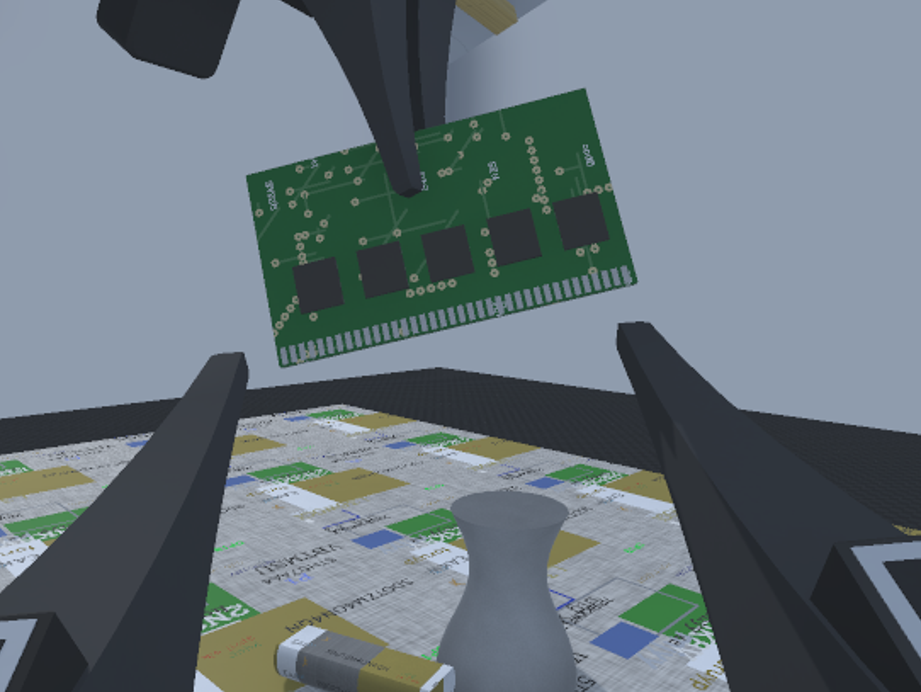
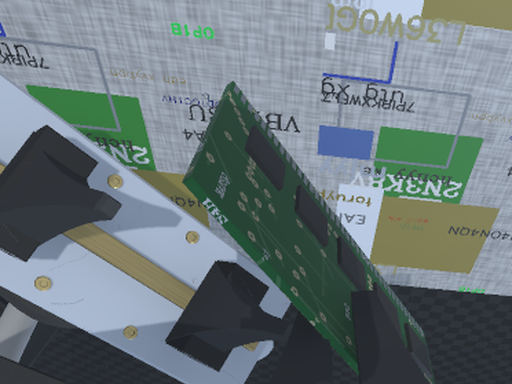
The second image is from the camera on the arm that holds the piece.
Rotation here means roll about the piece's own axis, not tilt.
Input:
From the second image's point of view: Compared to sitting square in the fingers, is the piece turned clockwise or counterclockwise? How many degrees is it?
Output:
Counterclockwise, 30 degrees
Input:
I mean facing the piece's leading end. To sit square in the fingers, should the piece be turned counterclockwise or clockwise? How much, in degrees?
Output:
Counterclockwise, 30 degrees
